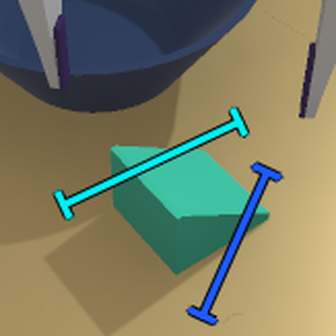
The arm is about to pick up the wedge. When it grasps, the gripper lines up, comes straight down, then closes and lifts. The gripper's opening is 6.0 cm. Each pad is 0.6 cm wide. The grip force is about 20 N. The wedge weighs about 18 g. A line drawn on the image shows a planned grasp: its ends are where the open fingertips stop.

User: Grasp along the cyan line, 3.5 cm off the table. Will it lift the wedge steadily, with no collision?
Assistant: No.
